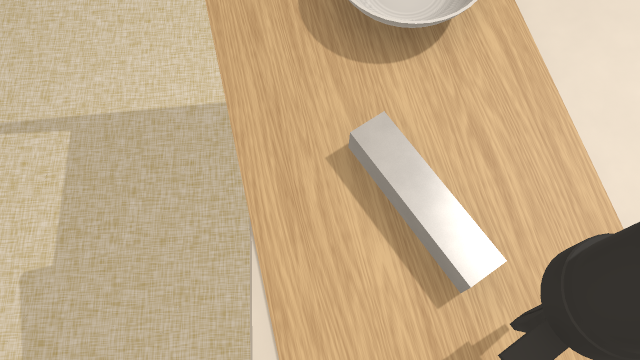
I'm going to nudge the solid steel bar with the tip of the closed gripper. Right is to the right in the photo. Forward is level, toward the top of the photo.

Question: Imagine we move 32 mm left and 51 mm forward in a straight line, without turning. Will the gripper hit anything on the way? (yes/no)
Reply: yes
